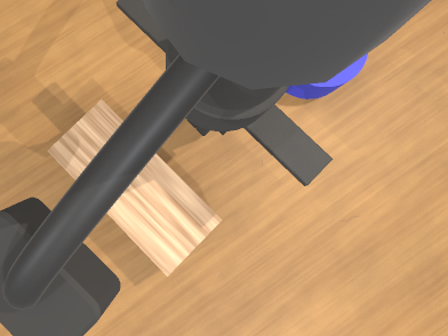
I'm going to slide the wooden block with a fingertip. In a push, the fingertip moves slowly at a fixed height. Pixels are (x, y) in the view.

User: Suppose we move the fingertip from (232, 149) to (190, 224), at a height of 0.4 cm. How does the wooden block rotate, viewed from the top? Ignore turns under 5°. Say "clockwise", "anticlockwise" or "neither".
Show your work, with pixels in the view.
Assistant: In the view, it goes mostly down.
The center of mass is at (135, 185).
The push's line passes right of the center of mass.
Pushing down, right of the center of mass, turns it clockwise.
Answer: clockwise
